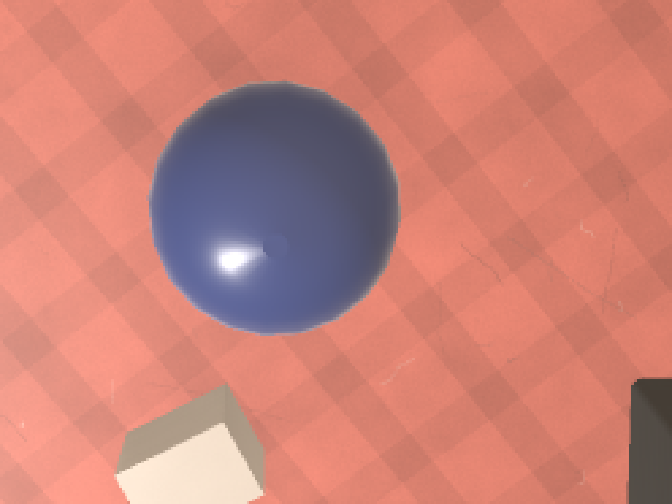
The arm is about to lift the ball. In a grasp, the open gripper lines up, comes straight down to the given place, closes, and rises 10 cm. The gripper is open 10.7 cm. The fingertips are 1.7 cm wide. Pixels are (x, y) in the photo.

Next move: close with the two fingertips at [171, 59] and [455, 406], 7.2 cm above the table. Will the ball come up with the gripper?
No.
